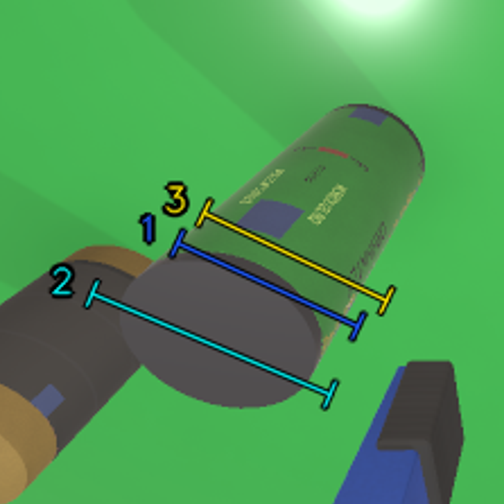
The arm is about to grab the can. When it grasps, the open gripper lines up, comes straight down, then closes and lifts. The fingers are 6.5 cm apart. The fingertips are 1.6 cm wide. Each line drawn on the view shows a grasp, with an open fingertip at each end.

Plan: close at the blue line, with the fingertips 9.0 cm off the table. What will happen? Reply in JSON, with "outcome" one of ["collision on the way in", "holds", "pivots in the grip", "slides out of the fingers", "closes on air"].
{"outcome": "holds"}
